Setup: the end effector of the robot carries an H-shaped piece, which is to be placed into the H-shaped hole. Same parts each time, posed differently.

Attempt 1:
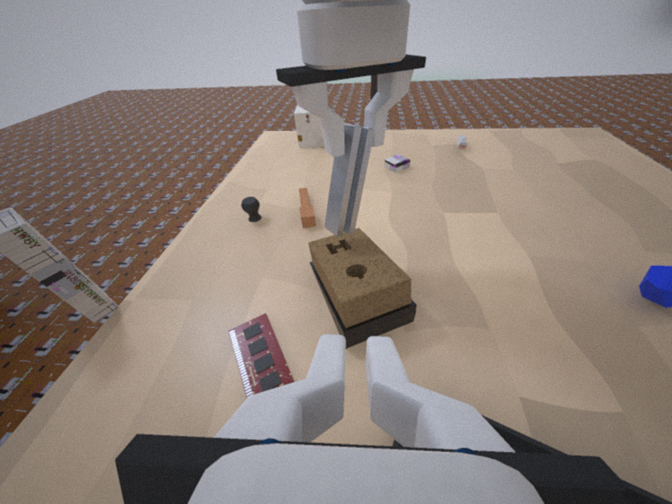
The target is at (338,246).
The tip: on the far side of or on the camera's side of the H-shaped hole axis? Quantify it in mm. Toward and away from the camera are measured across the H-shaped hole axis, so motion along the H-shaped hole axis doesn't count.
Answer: 0.7 mm to the far side

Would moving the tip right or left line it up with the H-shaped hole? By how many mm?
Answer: 2.5 mm left

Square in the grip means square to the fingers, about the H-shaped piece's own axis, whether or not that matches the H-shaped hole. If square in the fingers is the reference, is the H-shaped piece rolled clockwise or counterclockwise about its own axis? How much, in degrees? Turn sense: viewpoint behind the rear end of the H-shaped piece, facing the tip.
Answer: 9.7° counterclockwise

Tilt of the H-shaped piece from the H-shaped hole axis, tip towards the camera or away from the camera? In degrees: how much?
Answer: 4.0° towards

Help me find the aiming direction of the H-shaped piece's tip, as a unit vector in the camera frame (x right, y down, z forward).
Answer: [-0.16, 0.88, 0.44]

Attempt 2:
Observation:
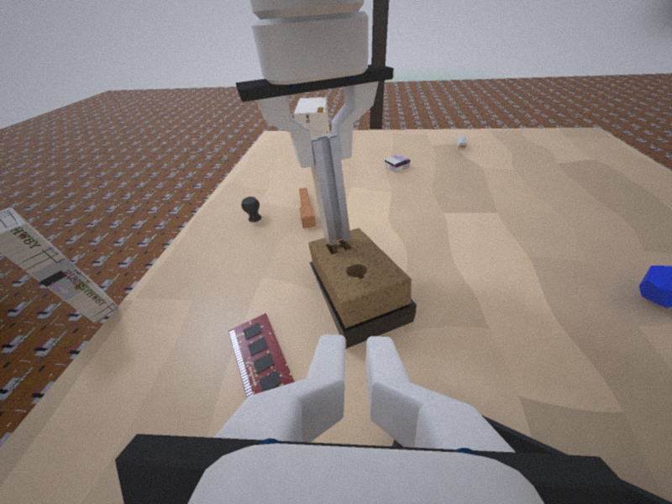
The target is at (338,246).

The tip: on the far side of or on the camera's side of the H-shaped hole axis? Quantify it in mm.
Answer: 0.0 mm

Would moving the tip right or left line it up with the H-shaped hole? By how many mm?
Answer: 0.0 mm

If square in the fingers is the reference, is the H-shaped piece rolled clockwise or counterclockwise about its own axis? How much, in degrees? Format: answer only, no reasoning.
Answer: 0.0°

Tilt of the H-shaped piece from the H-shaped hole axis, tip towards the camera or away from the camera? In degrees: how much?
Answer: 0.0°

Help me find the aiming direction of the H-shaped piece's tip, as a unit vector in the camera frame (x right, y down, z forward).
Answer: [0.13, 0.84, 0.52]

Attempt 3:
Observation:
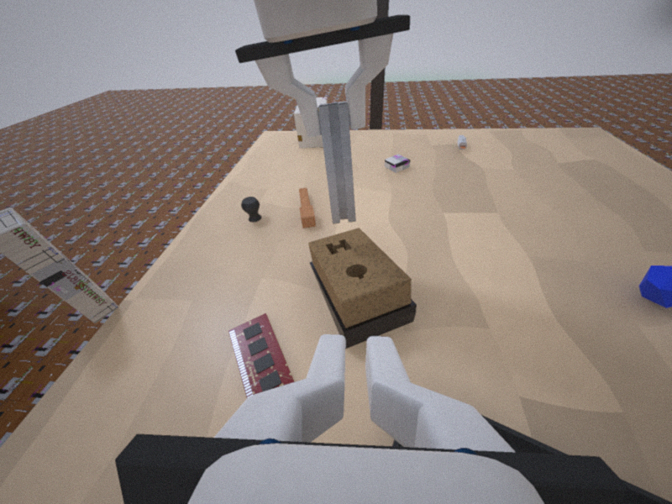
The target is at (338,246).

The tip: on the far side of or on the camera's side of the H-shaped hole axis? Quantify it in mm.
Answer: 2.6 mm to the camera's side

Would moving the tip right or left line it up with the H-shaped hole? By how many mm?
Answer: 7.7 mm left

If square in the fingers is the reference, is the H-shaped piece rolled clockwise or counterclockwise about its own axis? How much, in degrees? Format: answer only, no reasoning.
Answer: 0.0°

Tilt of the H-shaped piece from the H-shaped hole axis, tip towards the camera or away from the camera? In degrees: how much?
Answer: 0.1° away

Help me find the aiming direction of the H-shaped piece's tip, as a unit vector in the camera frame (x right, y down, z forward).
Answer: [0.09, 0.85, 0.52]

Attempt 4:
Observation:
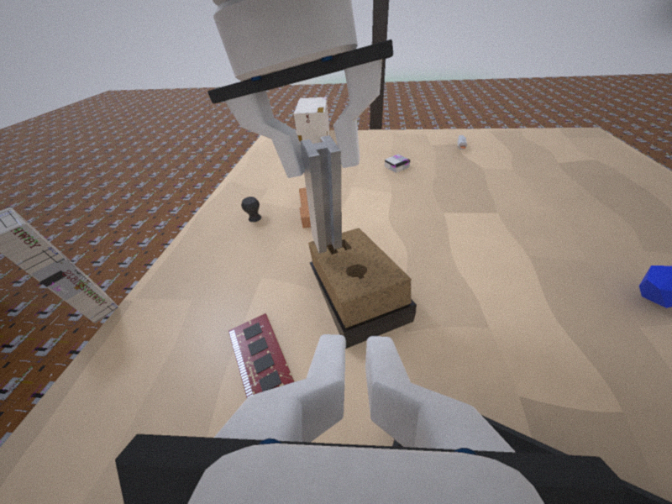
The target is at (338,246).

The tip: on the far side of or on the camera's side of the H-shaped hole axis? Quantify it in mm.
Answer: 14.3 mm to the camera's side

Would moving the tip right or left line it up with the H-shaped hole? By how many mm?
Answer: 8.8 mm right

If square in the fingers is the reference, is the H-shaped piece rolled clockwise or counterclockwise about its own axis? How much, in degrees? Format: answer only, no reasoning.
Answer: 24.4° counterclockwise

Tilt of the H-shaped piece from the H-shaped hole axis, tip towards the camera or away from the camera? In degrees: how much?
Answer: 18.2° away

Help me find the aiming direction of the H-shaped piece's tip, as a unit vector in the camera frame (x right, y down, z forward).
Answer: [0.01, 0.65, 0.76]

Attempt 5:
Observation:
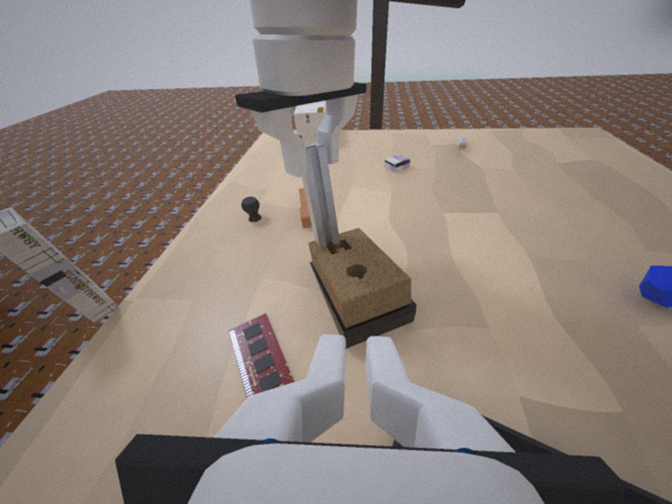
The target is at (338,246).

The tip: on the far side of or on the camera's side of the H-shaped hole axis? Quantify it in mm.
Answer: 8.8 mm to the far side

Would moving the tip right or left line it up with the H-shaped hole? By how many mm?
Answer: 8.9 mm right

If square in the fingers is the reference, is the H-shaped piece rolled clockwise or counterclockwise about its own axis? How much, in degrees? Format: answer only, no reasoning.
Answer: 28.2° clockwise

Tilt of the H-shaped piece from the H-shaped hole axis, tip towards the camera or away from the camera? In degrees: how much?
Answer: 0.0°

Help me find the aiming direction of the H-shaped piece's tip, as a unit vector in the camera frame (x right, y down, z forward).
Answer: [0.13, 0.84, 0.52]
